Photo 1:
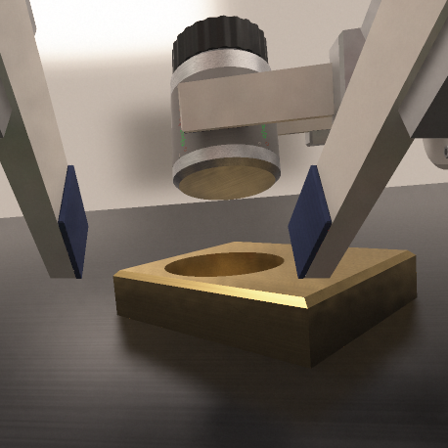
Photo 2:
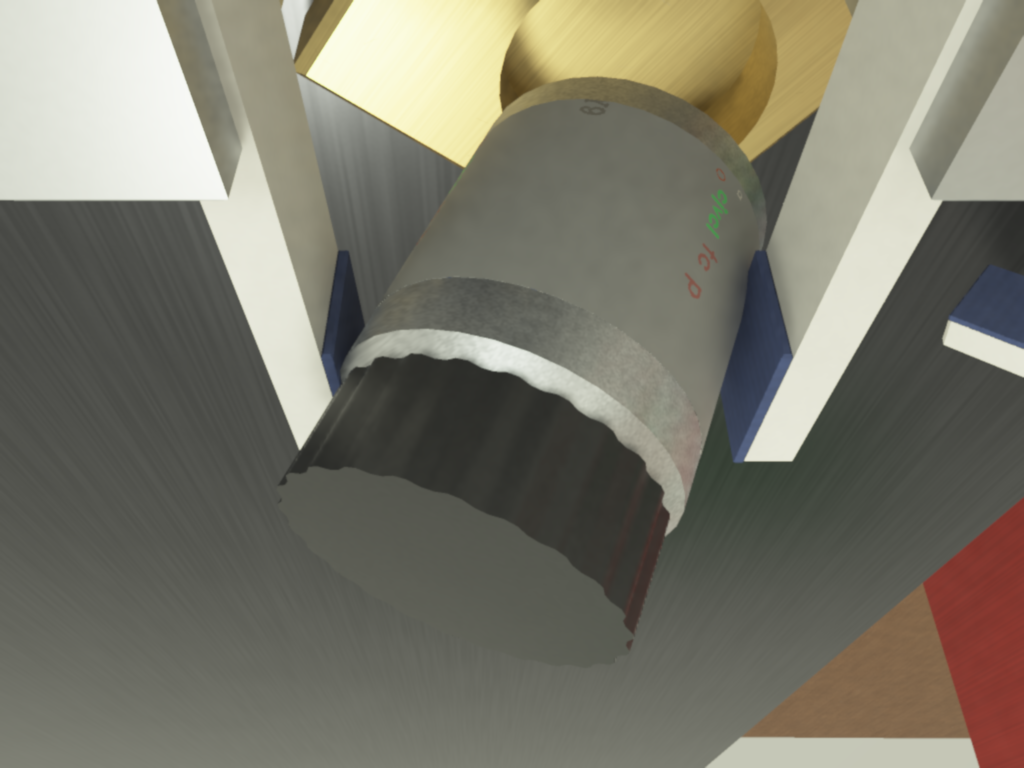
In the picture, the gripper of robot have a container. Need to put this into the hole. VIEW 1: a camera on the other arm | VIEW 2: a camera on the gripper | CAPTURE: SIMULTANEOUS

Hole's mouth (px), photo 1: [223, 263]
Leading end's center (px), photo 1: [226, 184]
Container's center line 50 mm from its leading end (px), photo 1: [219, 59]
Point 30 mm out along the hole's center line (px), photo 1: [216, 175]
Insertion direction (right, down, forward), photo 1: [0.09, 0.99, 0.12]
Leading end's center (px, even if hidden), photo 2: [620, 198]
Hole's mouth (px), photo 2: [635, 90]
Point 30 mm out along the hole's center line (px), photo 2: [657, 234]
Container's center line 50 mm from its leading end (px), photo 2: [465, 537]
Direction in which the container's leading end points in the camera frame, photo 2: [0.37, -0.76, 0.53]
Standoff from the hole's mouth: 26.5 mm
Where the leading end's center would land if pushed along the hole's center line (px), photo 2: [605, 73]
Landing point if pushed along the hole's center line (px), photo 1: [232, 259]

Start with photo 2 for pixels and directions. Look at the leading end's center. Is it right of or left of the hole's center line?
Left

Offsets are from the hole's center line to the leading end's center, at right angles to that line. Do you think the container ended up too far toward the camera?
Yes

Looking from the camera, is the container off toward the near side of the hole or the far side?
Near side

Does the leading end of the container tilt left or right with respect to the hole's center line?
Right

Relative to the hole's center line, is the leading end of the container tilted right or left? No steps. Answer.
Right

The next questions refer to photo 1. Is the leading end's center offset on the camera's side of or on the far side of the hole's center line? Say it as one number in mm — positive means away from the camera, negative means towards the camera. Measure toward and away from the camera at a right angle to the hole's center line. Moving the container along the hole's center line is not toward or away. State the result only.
4.7

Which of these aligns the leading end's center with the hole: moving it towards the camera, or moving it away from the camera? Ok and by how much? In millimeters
Towards, 4.7 mm

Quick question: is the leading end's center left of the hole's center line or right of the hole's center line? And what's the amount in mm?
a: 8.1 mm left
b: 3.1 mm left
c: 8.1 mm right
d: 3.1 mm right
d

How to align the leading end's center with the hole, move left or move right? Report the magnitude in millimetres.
Left, 3.1 mm

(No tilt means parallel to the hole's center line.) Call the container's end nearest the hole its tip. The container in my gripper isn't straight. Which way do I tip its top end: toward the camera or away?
Toward the camera.

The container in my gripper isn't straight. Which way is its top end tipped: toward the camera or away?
Away from the camera.
